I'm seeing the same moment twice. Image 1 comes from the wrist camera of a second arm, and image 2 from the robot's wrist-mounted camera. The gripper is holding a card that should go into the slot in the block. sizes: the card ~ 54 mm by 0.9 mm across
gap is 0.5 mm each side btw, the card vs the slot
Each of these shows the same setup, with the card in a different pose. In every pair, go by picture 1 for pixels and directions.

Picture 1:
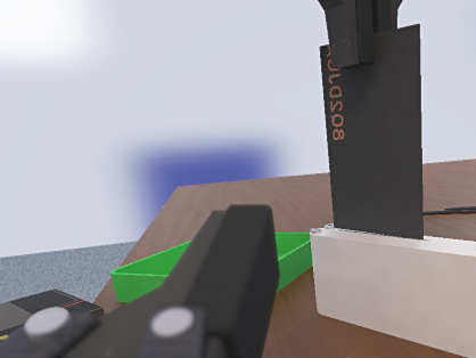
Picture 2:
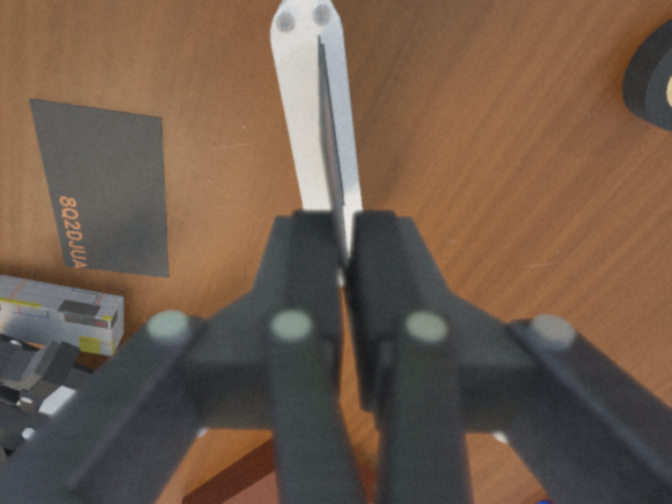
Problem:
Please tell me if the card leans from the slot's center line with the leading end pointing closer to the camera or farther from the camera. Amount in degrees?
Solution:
2° farther
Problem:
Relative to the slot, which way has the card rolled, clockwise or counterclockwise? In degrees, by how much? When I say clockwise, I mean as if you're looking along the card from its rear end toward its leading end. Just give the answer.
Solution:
0°
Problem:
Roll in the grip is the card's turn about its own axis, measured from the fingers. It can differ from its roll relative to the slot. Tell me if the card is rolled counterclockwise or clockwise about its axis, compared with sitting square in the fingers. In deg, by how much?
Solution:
10° counterclockwise
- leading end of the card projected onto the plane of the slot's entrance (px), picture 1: [375, 234]

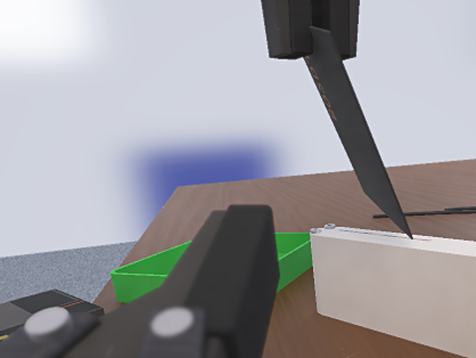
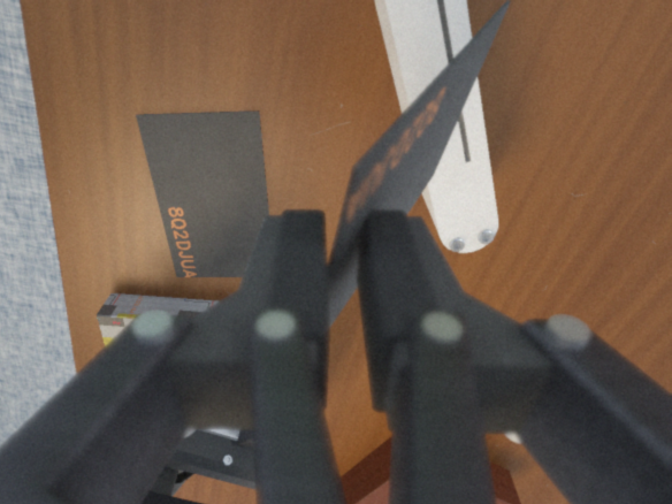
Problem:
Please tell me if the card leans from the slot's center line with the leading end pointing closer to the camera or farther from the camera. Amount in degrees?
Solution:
25° farther
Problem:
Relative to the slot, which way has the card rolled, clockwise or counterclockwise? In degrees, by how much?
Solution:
33° clockwise
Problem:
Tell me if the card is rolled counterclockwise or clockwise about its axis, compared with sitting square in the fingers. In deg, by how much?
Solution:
9° clockwise
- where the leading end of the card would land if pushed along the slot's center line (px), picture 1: [387, 235]

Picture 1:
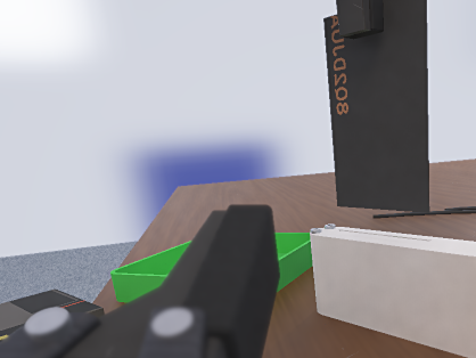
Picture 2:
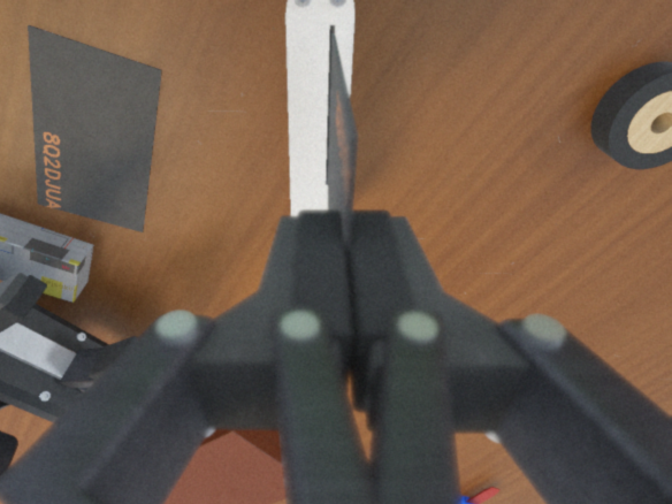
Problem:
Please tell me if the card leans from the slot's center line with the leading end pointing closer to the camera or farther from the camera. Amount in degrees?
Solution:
0°
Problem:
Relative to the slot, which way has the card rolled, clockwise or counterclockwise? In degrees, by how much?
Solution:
0°
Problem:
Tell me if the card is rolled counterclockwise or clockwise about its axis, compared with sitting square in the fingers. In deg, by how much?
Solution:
0°
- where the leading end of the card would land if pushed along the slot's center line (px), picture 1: [380, 234]

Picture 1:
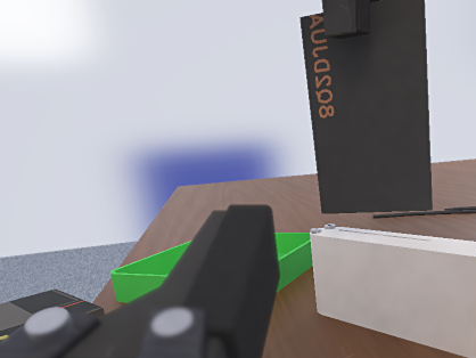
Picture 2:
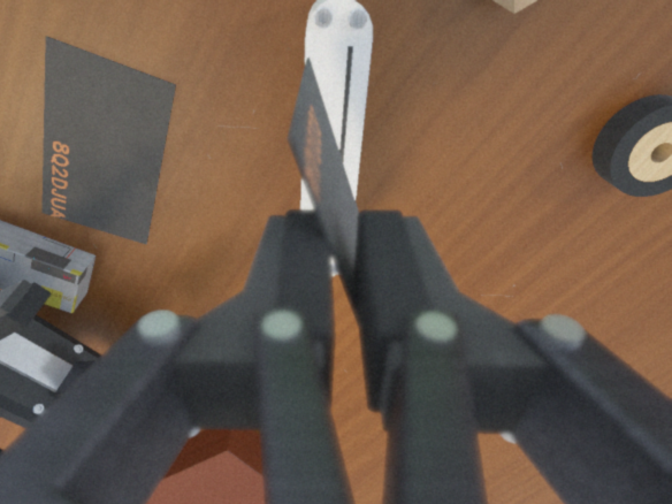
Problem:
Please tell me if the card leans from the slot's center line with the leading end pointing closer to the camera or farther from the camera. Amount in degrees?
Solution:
0°
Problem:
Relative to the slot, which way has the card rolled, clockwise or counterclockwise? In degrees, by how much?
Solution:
22° counterclockwise
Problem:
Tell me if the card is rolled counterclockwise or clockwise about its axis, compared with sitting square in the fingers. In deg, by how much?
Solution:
20° counterclockwise
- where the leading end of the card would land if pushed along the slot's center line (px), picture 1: [376, 236]
